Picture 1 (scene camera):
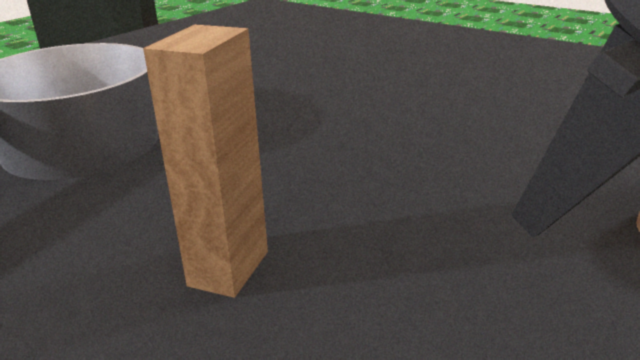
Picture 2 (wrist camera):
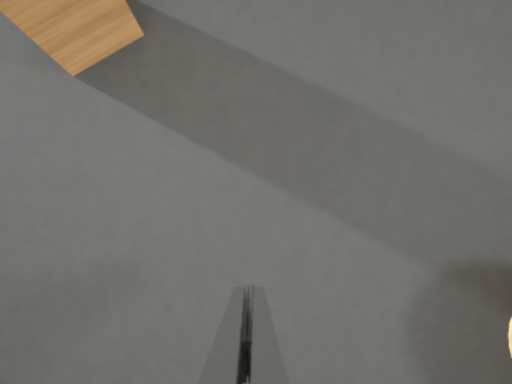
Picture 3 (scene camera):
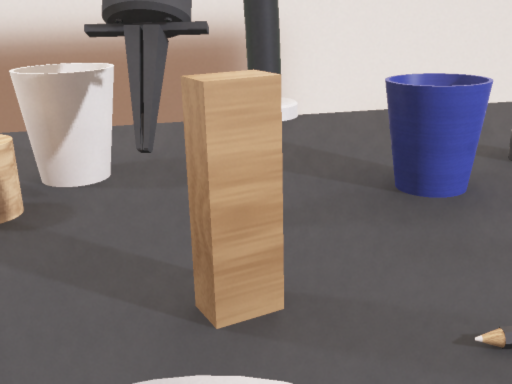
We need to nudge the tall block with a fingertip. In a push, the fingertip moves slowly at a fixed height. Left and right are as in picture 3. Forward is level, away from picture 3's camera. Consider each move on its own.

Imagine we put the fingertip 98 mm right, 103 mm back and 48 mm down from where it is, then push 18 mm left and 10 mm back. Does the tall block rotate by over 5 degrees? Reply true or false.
false

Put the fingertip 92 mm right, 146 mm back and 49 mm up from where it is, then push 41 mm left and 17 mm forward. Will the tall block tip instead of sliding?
Yes.

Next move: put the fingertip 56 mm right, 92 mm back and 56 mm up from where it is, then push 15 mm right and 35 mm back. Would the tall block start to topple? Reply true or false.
true

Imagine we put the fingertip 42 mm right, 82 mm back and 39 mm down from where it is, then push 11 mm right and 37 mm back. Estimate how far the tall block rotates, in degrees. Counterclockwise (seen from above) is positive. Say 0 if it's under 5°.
23

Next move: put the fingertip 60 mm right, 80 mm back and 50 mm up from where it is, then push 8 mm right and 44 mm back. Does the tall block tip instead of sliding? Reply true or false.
true

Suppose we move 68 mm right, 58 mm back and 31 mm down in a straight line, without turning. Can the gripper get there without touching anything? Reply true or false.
true

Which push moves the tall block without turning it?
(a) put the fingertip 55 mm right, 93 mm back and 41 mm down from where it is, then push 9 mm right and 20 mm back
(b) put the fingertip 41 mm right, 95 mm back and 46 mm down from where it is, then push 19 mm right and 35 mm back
(a)

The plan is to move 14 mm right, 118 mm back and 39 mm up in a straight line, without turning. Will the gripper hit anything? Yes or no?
No
